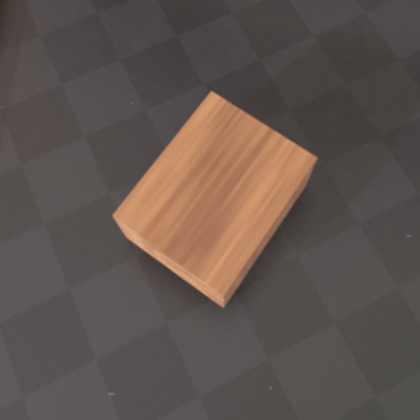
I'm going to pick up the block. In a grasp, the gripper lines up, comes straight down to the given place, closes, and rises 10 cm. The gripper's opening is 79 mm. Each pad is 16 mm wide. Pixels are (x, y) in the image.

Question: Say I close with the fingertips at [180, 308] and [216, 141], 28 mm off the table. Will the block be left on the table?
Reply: Yes
